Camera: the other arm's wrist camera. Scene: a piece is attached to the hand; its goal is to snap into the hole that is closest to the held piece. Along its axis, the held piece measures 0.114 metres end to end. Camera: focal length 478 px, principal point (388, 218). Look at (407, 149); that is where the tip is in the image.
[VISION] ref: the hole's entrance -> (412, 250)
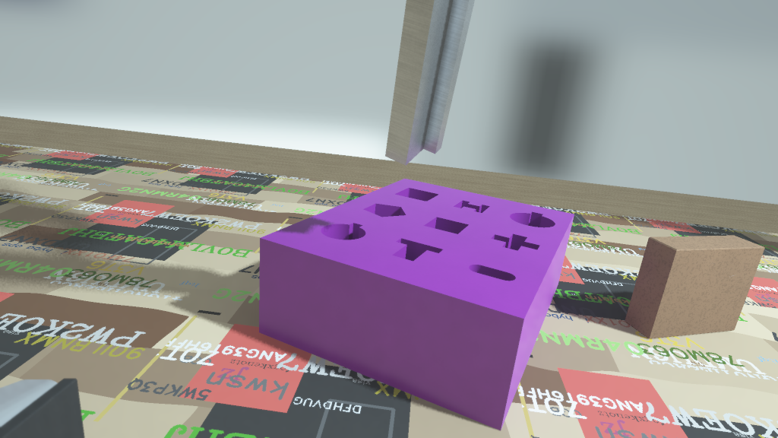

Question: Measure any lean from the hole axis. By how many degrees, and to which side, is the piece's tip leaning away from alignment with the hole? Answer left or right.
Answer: 3.4 degrees, left
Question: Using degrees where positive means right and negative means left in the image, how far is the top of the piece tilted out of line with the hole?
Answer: 3.4°
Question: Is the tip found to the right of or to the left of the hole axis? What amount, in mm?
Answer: 7.5 mm left
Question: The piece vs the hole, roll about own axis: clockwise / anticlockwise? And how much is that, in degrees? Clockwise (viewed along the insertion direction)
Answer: 1.9° clockwise
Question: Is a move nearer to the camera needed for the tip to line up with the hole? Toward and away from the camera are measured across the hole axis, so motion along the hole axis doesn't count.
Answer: Yes
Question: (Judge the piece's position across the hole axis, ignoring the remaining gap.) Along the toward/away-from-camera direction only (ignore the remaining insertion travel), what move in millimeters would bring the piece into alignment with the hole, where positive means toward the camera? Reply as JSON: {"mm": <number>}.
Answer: {"mm": 3.4}
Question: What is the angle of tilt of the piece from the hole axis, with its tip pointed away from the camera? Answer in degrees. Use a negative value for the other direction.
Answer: 23.3
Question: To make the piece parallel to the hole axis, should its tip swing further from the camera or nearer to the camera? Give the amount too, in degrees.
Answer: 23.3° nearer
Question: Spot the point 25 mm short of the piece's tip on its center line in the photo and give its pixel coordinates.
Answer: (416, 100)
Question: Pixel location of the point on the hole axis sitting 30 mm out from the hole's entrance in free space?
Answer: (419, 190)
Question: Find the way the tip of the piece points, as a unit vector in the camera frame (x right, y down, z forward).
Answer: [-0.12, 0.74, 0.67]
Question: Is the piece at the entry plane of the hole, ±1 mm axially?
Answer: No
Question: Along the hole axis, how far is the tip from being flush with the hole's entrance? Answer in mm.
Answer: 47.5 mm
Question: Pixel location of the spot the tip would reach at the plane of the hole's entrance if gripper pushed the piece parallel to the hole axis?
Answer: (397, 246)
